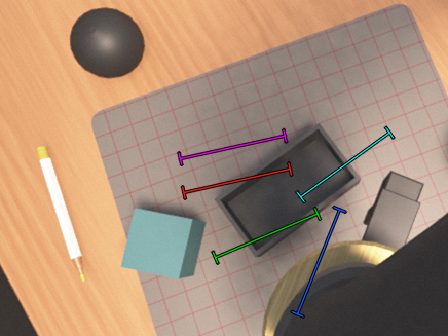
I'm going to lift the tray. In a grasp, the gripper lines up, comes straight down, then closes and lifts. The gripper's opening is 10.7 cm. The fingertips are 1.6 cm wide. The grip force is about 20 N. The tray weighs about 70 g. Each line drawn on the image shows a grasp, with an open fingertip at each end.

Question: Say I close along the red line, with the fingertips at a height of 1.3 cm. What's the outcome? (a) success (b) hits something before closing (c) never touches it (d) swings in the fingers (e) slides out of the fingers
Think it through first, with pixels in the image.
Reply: Open fingertips: (183, 192) and (290, 169)
Way in: clear.
The fingers overlap it by 2.7 cm from their tips.
Width at the pads: 3.4 cm
Once gripped, the pads press on it head-on.
Weight: about 70 g
Center of mass: (289, 191), 3.5 cm horizontally from the middle of where it's gripped
The pads can hold that.
Answer: a
